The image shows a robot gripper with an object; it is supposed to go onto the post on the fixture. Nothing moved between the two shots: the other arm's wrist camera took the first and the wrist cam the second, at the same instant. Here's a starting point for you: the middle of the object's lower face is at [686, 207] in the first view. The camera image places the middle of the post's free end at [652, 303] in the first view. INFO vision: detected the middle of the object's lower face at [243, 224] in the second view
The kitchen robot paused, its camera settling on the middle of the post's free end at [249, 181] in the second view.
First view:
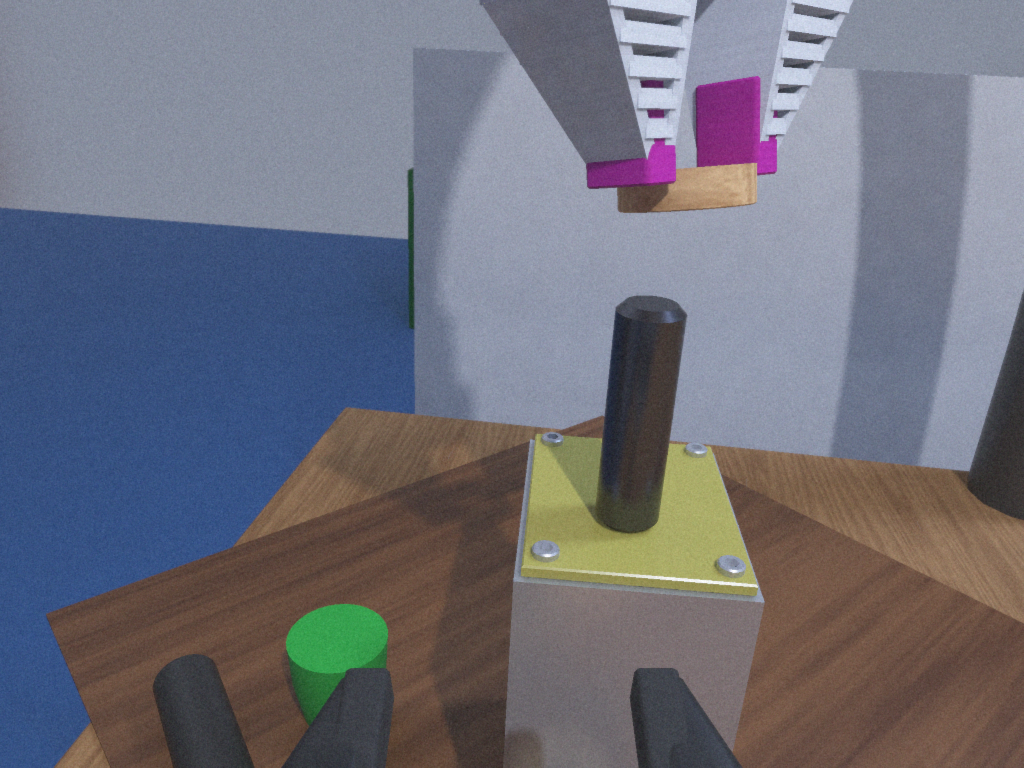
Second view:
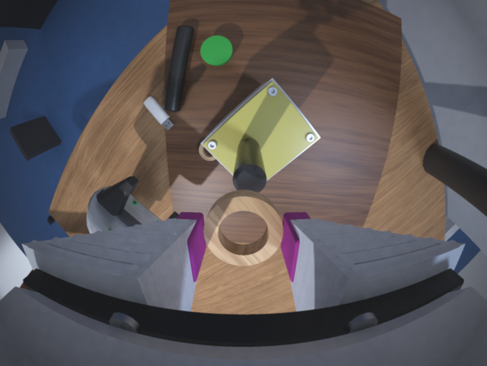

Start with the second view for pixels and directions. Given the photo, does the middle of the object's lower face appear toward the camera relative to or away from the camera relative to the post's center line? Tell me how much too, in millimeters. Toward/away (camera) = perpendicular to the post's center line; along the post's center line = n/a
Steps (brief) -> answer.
The second view: leading end at [243, 224], post at [249, 181]
The first view: leading end at [686, 207], post at [652, 303]
Let g be the gap along the axis, d the offset away from the second view's camera, and s the offset to the right in the second view
s ≈ -2.6 mm
In the second view it looks 16.7 mm out along the axis: 0.42 g + 0.91 d + 0.03 s = 16.7
In the first view it looks 20.8 mm out along the axis: 0.96 g - 0.16 d + 0.23 s = 20.8
Solving: g = 23.6 mm, d = 7.6 mm
Final answer: 7.6 mm away

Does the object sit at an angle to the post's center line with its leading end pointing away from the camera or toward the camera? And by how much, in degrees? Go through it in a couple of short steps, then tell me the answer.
Leading end at [243, 224]
10 mm back along its center line: [243, 237]
If it were straight, that would be at [242, 241]
The difference has a component of 4.0 px toward the camera
At about 2.12 px/mm, that's 4.0 / 2.12 = 1.9 mm
Its tail end leans asin(1.9 / 10) = 11° that way, so its leading end points away from the camera
Final answer: 11° away

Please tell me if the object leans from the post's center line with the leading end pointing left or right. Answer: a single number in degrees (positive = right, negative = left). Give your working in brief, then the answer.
Leading end at [243, 224]
10 mm back along its center line: [243, 237]
If it were straight, that would be at [242, 241]
The difference has a component of 0.5 px right
At about 2.85 px/mm, that's 0.5 / 2.85 = 0.2 mm
Its tail end leans asin(0.2 / 10) = 1° that way, so its leading end points left
Final answer: -1

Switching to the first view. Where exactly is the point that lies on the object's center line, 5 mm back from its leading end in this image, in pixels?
[685, 183]

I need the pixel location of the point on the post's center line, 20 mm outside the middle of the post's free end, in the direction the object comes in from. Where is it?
[662, 217]

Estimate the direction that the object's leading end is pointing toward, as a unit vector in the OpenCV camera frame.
[0.07, 0.96, 0.25]

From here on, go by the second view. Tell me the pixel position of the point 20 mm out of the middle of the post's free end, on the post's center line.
[250, 203]

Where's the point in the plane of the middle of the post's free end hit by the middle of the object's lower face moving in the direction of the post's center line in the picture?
[244, 195]

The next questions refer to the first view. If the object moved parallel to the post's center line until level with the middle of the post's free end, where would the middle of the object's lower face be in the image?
[672, 313]

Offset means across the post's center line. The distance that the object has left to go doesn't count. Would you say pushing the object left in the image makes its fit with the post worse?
No

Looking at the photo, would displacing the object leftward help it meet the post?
Yes

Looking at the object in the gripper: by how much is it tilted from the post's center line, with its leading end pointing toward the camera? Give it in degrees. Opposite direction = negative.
7

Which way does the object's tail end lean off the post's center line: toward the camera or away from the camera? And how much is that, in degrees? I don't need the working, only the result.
7° away
